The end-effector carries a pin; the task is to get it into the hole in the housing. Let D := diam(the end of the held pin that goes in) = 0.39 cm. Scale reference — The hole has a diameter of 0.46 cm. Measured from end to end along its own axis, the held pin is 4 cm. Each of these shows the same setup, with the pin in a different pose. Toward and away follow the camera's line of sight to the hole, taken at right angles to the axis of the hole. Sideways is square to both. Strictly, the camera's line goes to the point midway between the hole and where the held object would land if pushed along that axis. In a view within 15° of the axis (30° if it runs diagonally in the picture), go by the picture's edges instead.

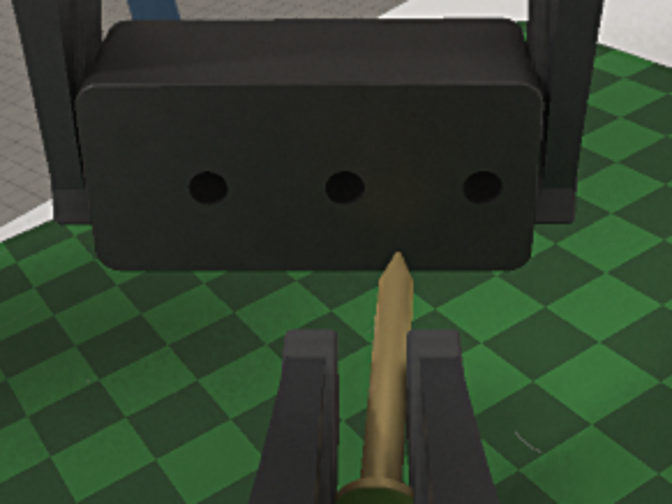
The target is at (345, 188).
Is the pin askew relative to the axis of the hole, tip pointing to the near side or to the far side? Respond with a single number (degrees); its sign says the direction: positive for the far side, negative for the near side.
-2
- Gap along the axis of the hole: 3 mm

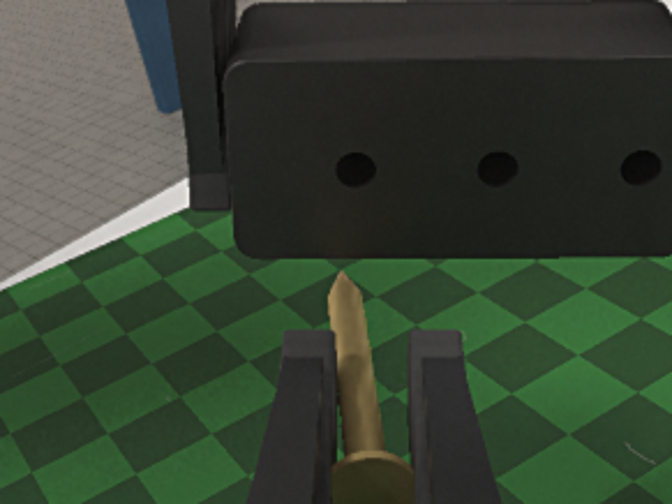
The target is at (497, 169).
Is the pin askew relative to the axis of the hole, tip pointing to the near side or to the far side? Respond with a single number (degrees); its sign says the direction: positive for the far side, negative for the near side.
3
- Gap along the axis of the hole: 0 mm

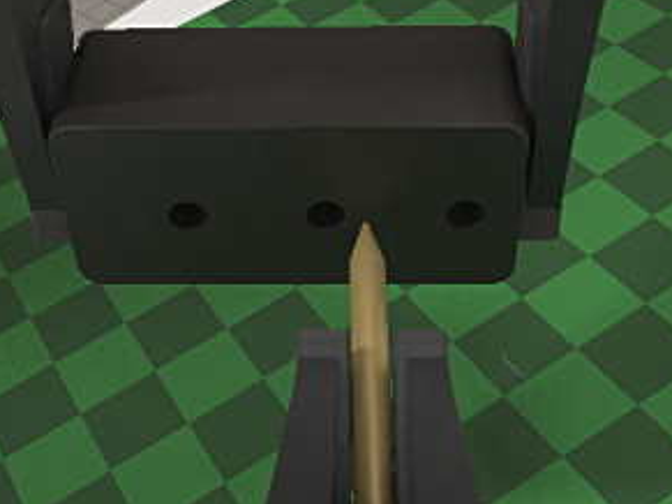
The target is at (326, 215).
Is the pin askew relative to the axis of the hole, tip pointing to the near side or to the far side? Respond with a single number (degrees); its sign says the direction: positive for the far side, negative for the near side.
-2
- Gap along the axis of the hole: 1 mm

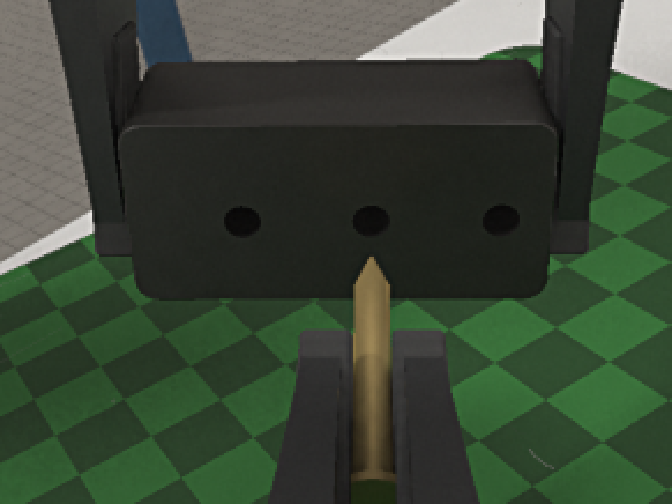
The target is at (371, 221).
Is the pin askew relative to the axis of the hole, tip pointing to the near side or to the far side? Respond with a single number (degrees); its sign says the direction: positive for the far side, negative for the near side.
0
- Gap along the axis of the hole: 8 mm

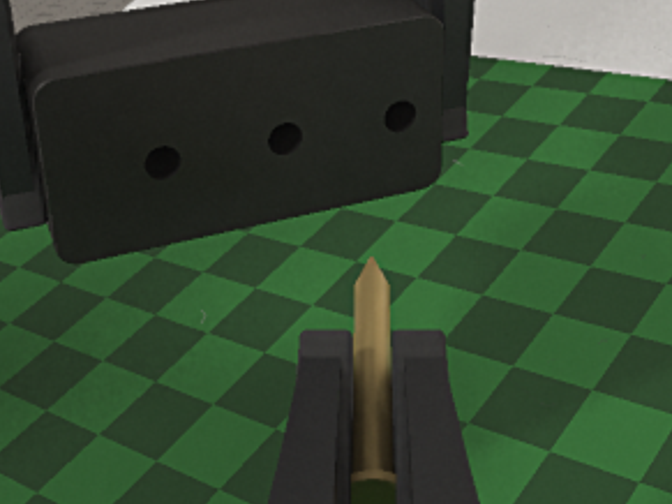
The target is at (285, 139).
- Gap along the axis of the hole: 19 mm

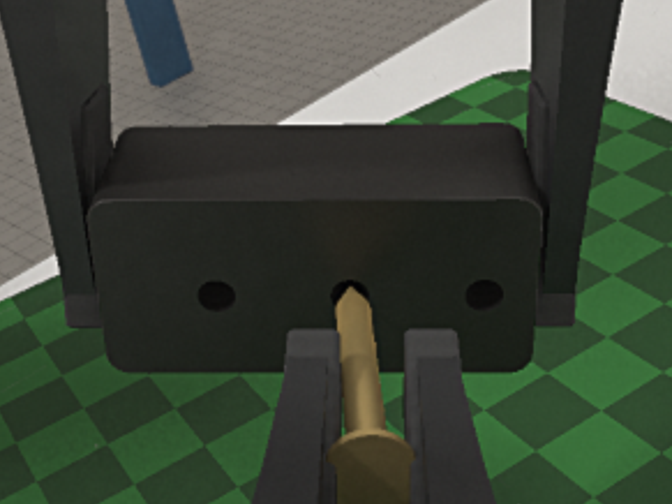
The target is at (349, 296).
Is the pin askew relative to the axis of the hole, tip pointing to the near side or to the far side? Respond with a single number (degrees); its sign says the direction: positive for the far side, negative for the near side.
12
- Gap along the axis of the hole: 0 mm

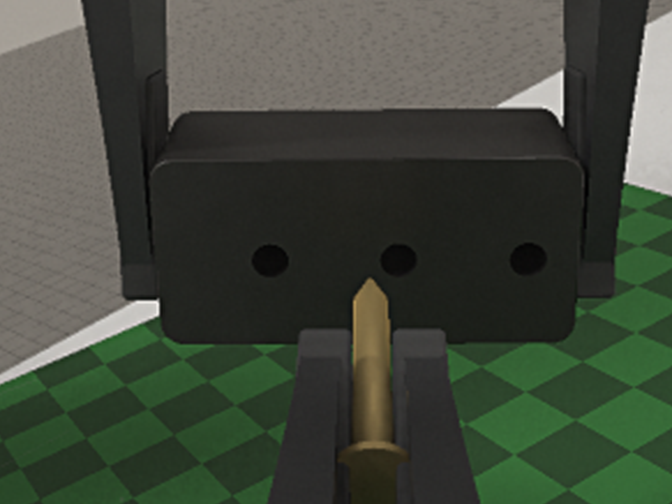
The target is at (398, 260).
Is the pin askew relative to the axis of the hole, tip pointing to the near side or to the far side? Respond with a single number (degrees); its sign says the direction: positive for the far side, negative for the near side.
0
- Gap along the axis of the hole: 7 mm
